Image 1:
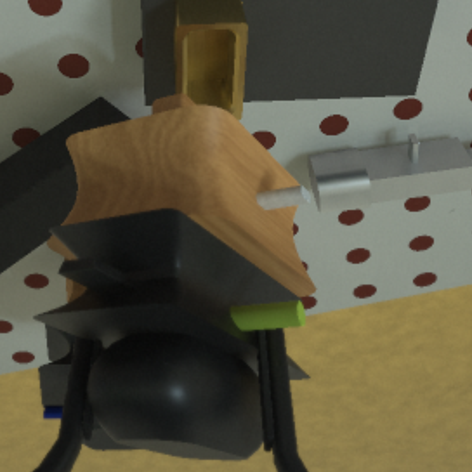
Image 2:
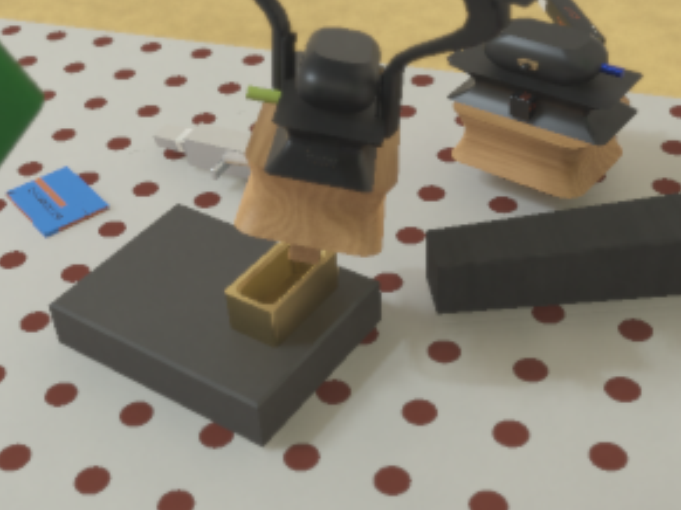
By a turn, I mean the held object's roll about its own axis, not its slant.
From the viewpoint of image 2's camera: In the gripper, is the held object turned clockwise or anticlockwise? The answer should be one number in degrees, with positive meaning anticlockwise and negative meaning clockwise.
30
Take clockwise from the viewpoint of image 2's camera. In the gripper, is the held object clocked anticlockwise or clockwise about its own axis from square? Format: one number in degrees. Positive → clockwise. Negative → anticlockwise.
-30
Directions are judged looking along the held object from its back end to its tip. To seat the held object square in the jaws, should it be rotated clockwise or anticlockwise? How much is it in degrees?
clockwise, 30°
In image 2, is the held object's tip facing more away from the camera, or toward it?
away
